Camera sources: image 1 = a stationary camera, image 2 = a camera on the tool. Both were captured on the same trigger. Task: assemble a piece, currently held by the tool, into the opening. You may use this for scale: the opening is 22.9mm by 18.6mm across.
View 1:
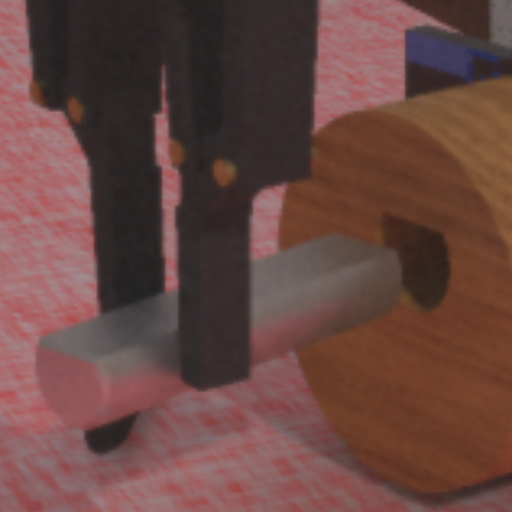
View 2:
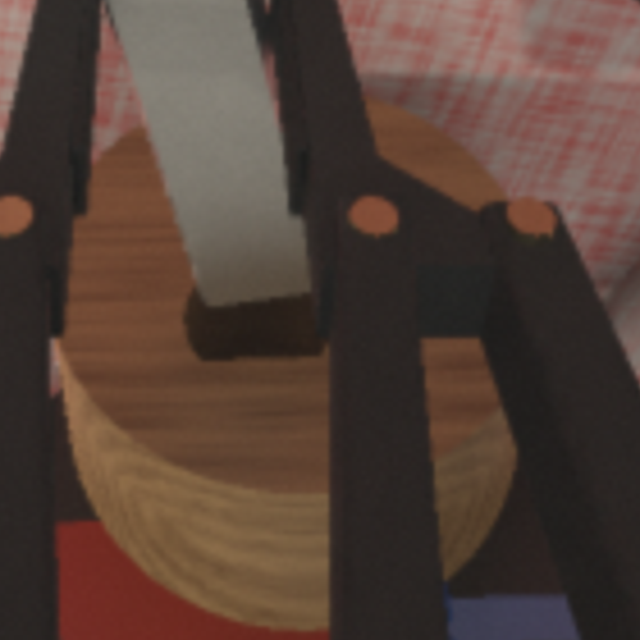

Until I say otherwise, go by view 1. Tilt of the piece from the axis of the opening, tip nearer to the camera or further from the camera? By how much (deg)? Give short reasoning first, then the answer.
If it were straight, the piece would be seen about 54° from end-on
It's seen about 45° from end-on
Its rear end leans 54 - 45 = 9° nearer to the camera, so its tip points further from the camera
Answer: further, 9°

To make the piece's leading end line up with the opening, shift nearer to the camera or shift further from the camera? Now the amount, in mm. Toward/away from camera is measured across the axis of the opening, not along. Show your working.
View 1: tip at (367, 267), opening at (412, 256)
View 2: tip at (263, 271), opening at (257, 317)
Let g be the gap along the axis, d the offset away from view 1's camera, and s the offset downward in view 1
s ≈ -0.1 mm
In view 1 it looks 9.0 mm out along the axis: 0.8 g + 0.6 d = 9.0
In view 2 it looks 1.1 mm across the axis (right is positive): 0.9 d - 0.43 s = 1.1
Solving: g = 10.4 mm, d = 1.2 mm
Answer: nearer, 1.2 mm

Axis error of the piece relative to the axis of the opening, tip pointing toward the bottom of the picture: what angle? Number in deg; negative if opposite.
-4
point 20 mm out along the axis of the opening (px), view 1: (332, 277)
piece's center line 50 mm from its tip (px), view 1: (187, 334)
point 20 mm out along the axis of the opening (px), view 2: (254, 230)
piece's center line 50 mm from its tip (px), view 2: (192, 25)
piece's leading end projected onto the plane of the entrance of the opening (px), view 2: (264, 314)
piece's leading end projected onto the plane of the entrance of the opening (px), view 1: (408, 256)

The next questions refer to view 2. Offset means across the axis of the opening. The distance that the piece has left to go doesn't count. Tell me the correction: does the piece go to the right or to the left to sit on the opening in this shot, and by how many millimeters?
To the left, 1.1 millimeters

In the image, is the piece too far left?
No
